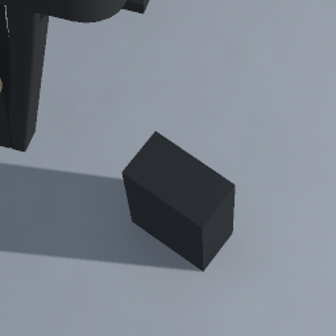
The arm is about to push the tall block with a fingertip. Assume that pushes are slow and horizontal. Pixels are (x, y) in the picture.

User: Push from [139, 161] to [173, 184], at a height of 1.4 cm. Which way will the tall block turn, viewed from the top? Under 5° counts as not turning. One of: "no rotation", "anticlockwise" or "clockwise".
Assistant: clockwise
